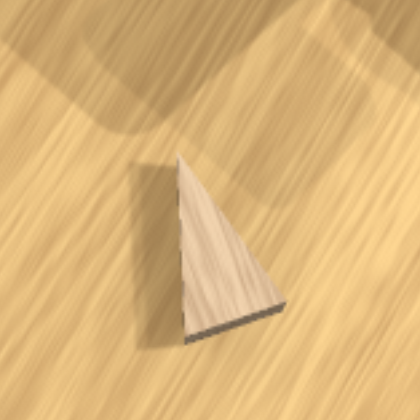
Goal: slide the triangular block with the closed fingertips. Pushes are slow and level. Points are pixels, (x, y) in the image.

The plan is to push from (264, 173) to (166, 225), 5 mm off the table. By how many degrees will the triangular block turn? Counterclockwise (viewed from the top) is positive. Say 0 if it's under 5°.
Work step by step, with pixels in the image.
In the image, it goes mostly left.
The center of mass is at (215, 268). Projected to the push's height, it's at (214, 272).
The push's line passes above the center of mass.
Pushing left, above the center of mass, turns it counterclockwise.
Answer: 38
